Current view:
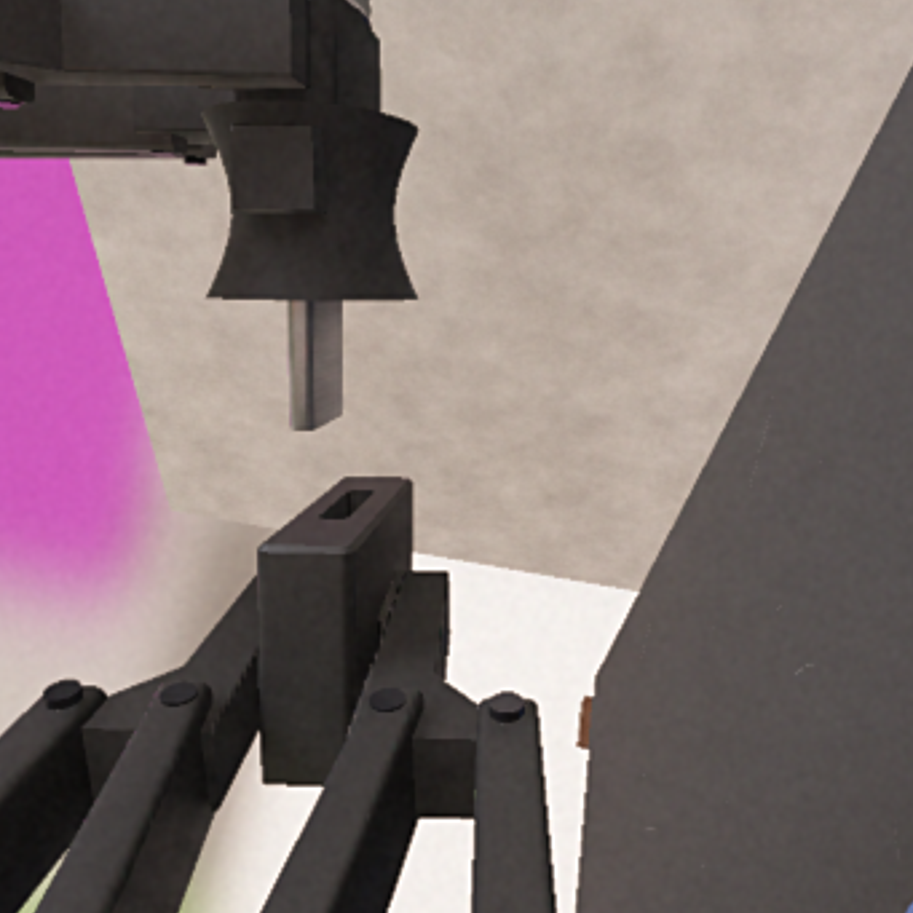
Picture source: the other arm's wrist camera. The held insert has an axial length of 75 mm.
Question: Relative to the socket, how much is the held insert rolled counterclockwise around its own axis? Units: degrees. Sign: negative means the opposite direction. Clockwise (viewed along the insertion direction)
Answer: 0
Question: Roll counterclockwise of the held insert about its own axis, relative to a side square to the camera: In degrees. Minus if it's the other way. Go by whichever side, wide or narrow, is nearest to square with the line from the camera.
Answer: -15
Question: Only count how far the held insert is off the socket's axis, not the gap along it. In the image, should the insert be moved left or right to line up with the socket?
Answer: Right
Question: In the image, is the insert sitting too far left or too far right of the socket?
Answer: Left
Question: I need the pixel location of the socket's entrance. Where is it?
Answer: [348, 503]
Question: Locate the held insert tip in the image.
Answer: [317, 422]
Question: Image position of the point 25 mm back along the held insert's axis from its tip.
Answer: [316, 266]
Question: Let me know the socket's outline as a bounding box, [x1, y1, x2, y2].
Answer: [319, 490, 374, 519]
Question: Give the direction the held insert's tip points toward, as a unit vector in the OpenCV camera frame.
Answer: [-0.01, 0.99, 0.10]
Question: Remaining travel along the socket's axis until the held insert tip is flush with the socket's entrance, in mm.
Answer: 13 mm
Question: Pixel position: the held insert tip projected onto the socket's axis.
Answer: [347, 424]
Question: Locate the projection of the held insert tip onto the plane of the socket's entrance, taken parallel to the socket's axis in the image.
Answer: [318, 500]
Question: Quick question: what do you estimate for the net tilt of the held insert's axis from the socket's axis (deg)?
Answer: 0
